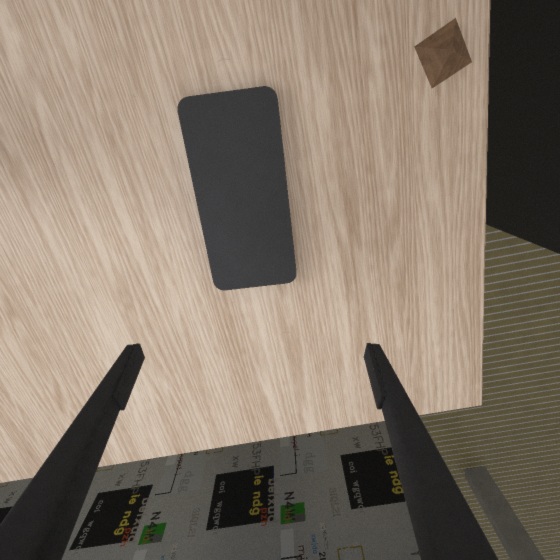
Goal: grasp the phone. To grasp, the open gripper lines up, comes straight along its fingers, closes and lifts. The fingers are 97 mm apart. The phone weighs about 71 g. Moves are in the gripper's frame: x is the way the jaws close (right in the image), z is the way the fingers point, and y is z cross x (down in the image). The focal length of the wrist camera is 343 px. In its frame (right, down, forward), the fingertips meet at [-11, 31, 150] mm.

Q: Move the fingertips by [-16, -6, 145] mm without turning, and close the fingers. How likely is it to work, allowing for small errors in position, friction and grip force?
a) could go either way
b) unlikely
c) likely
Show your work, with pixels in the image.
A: Open fingertips: [179, 199] and [306, 199]
Their height above the table: 7 mm
Way in: clear.
The fingers overlap it by 3 mm from their tips.
Width at the pads: 71 mm
Once gripped, the pads press on it about 15° from head-on.
Weight: about 71 g
Center of mass: [242, 198]
The pads can hold that.
Answer: c

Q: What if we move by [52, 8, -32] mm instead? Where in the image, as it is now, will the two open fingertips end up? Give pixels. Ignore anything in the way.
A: [259, 428] and [515, 427]

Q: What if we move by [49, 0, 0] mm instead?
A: [256, 349] and [476, 349]
